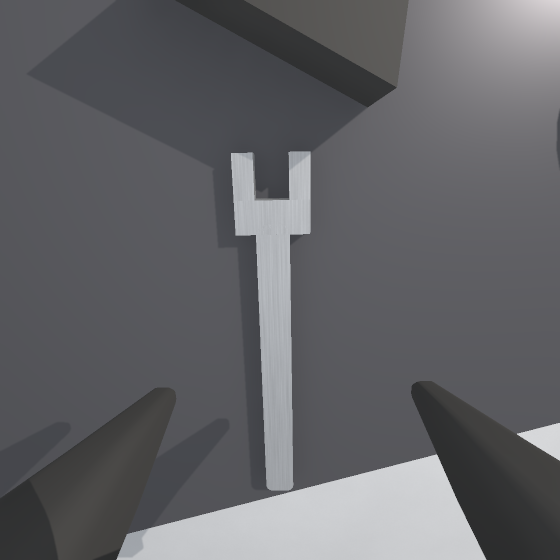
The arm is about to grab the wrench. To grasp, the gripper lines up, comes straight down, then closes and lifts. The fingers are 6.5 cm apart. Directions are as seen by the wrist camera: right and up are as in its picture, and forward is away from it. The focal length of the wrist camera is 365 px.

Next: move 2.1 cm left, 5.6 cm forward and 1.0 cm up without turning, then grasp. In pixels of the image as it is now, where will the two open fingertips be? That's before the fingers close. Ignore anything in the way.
[165, 330] and [316, 326]

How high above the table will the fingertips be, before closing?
0.4 cm

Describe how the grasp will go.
It's held firmly, and lifts cleanly.
